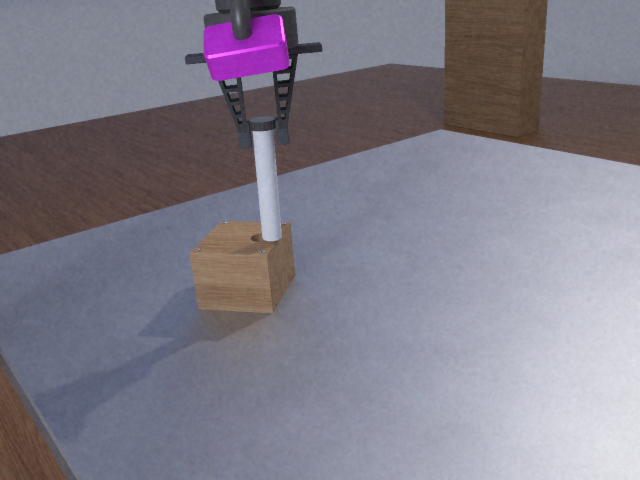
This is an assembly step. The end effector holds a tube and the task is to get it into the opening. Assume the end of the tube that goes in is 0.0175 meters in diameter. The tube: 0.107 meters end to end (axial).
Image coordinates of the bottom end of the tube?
(272, 237)
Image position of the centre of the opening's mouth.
(261, 237)
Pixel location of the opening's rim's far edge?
(260, 233)
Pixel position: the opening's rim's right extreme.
(272, 236)
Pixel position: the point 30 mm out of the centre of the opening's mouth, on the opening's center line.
(257, 206)
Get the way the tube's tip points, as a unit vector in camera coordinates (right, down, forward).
[0.05, 0.91, 0.41]
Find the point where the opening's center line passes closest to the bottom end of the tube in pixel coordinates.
(260, 234)
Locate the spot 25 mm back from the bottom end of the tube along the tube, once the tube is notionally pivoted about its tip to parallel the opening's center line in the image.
(269, 211)
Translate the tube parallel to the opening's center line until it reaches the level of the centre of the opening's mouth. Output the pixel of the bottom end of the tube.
(272, 240)
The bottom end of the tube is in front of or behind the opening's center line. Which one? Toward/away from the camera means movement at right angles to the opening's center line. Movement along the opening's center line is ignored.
in front
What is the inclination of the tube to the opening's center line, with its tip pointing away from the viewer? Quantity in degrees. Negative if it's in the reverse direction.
+1
